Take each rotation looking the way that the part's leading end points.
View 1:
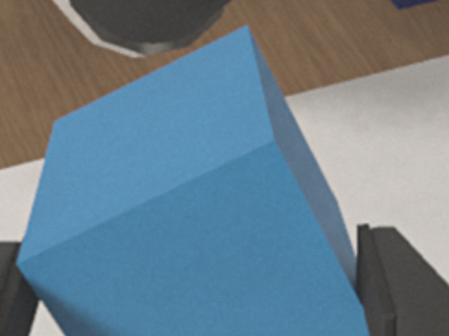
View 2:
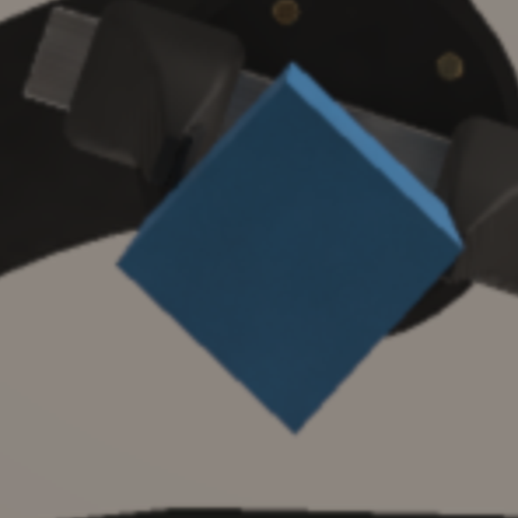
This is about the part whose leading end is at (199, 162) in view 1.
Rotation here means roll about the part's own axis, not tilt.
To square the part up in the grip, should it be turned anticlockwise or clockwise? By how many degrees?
25° clockwise
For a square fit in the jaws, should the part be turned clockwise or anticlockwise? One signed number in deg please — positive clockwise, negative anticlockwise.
25
